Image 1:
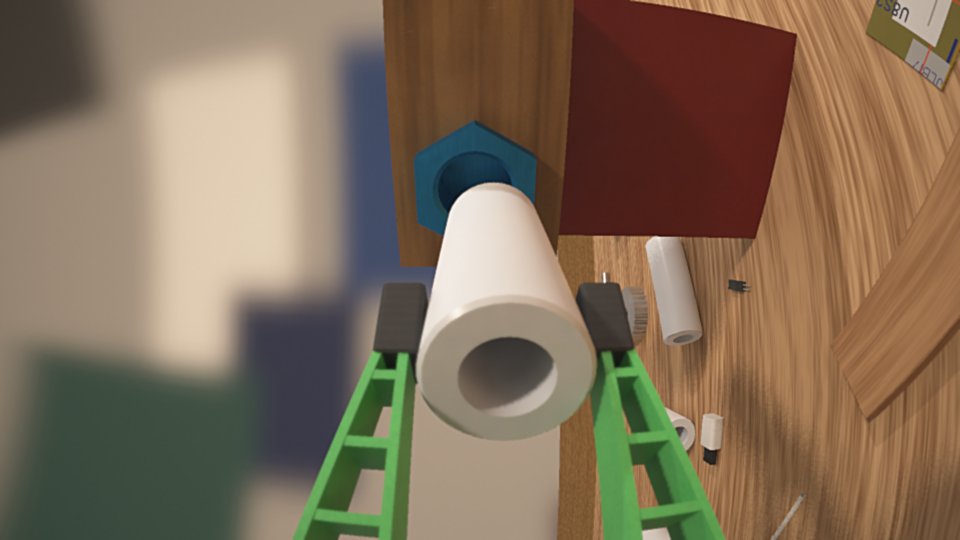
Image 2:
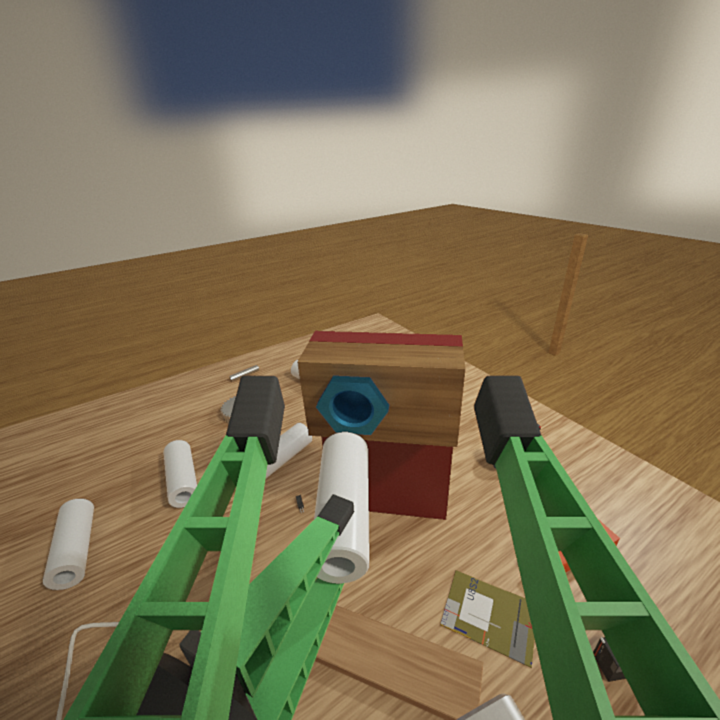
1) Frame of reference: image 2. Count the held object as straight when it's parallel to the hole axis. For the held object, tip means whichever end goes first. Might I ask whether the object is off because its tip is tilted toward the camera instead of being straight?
No
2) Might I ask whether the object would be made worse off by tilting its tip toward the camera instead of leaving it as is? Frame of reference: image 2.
No
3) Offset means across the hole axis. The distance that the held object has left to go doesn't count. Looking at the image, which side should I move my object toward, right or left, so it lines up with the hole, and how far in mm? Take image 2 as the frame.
Left, 3.6 mm
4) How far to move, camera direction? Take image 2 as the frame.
5.4 mm toward the camera.
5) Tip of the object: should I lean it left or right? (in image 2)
Right.
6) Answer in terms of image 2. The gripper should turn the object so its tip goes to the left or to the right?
So the tip goes to the right.
